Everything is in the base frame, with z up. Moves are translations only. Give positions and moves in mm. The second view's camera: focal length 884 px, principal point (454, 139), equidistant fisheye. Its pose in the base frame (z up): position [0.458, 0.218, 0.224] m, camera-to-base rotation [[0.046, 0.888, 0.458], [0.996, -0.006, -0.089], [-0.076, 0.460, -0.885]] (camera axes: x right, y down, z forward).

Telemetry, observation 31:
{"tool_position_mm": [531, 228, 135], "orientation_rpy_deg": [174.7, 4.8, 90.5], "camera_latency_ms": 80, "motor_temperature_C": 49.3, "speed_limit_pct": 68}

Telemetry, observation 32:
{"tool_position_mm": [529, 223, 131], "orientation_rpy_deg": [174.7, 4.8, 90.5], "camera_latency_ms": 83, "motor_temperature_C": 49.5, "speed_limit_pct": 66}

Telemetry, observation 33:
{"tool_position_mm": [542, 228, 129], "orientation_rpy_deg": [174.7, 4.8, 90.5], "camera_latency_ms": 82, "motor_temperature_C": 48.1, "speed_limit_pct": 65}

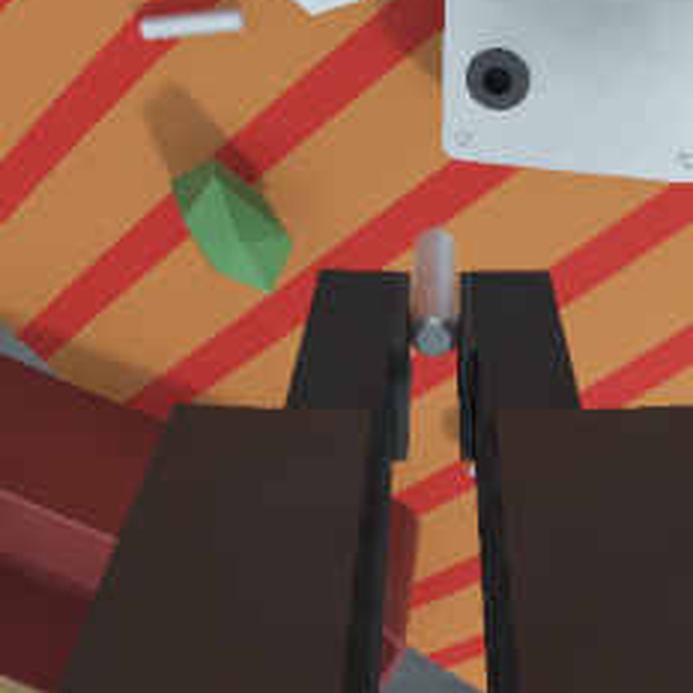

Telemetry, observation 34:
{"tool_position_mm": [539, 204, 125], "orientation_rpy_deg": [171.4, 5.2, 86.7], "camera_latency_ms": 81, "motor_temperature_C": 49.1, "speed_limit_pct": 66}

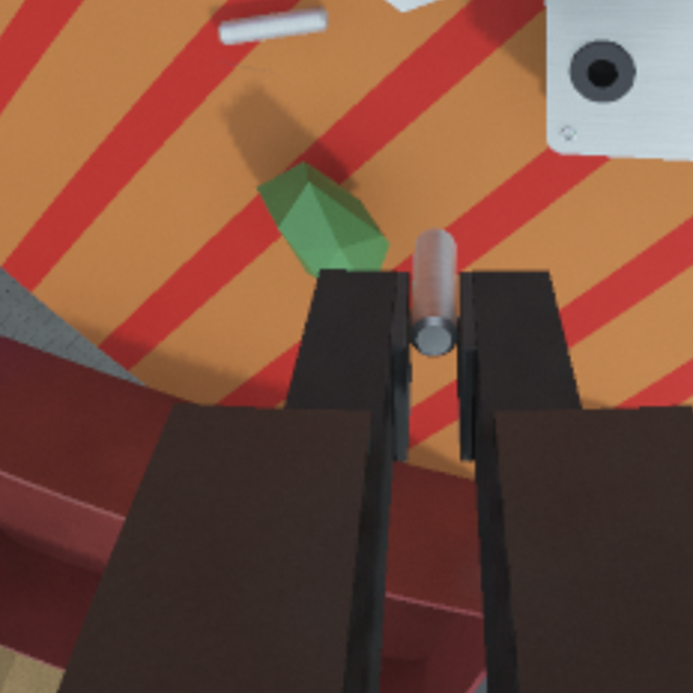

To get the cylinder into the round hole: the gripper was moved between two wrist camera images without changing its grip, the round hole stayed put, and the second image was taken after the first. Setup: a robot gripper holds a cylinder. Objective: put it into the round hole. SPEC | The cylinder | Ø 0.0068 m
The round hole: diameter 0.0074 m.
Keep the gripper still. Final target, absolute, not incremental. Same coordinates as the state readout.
[539, 204, 125]
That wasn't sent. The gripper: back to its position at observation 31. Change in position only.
[-8, 24, 10]
